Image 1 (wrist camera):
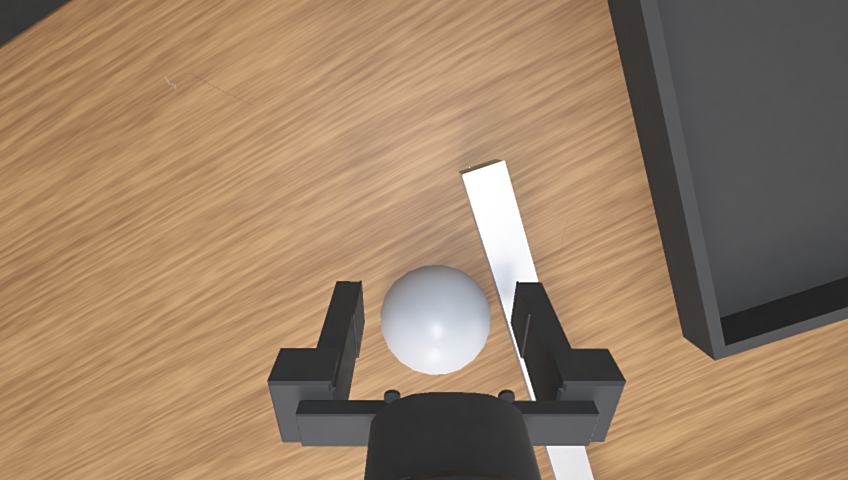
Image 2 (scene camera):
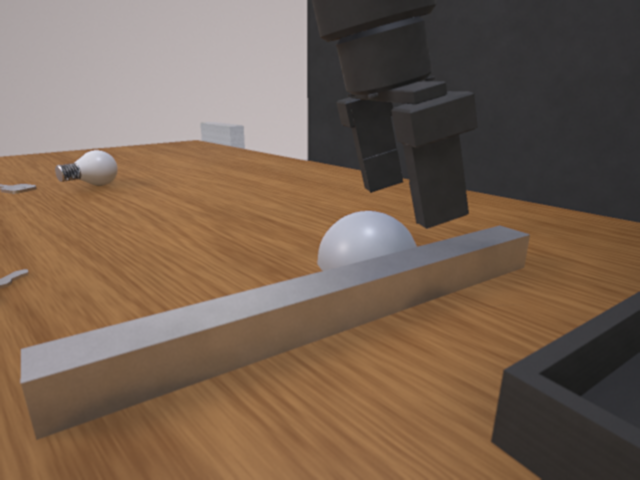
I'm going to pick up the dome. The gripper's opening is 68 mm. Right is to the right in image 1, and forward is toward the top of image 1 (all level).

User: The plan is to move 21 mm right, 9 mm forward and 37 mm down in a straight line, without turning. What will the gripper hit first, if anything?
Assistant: The solid steel bar
